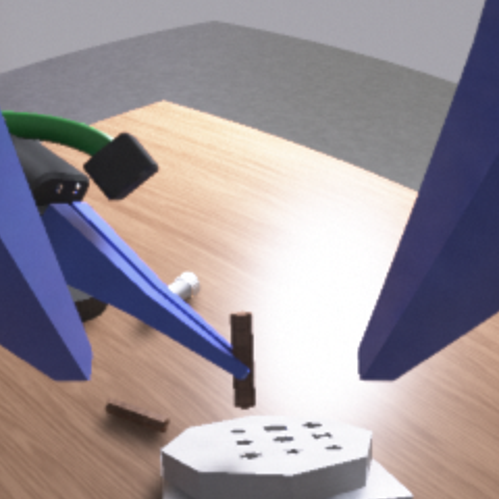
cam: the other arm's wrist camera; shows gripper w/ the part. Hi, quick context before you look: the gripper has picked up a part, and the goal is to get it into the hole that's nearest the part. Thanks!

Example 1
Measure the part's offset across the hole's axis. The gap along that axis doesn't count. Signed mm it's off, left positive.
1.8 mm
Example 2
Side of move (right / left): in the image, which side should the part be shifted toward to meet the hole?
Right
